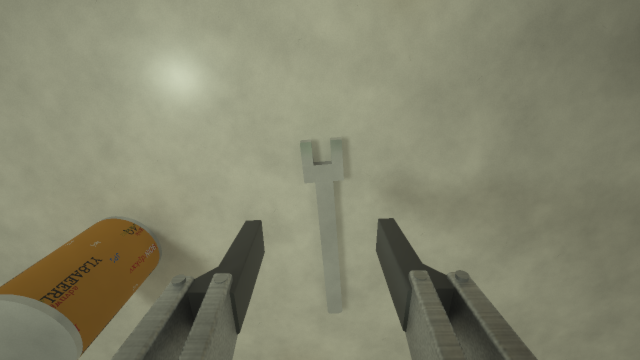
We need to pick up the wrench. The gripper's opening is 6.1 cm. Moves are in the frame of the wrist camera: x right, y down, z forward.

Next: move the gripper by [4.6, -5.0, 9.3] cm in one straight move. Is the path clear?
Yes

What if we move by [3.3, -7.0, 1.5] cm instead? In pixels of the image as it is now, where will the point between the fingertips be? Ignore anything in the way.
[375, 112]

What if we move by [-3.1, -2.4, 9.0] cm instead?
[284, 186]

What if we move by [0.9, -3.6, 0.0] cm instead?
[336, 169]

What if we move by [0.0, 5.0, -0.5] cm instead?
[320, 334]
